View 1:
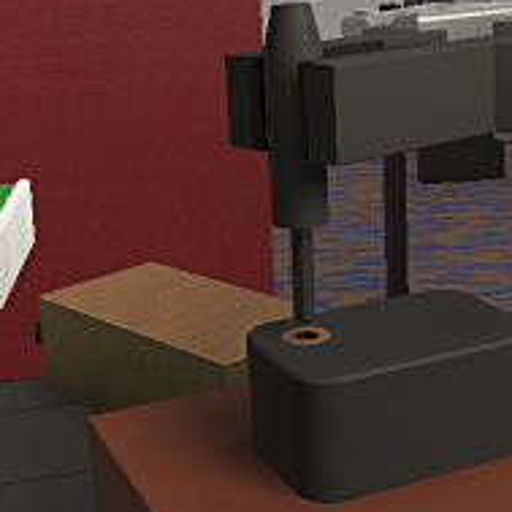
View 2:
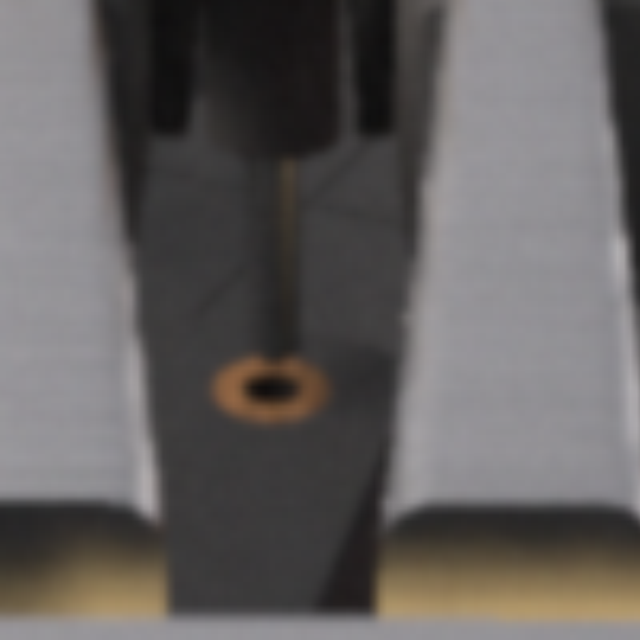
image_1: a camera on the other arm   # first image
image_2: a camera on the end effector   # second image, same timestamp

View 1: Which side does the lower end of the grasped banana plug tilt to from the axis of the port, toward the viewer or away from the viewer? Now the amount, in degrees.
0°
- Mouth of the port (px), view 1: x=306, y=335
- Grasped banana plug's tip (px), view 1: x=304, y=320
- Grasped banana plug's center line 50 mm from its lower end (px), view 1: x=292, y=35
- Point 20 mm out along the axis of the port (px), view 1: x=301, y=225
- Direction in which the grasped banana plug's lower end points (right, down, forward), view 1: [0.05, 0.98, 0.21]
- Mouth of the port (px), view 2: x=271, y=389
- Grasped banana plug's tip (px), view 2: x=272, y=354
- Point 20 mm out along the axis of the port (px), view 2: x=272, y=142
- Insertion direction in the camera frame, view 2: [0.00, 0.96, 0.29]
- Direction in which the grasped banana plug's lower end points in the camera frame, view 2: [0.00, 0.96, 0.29]
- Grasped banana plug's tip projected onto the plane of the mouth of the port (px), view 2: x=272, y=388
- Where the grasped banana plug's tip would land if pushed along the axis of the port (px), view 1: x=305, y=335
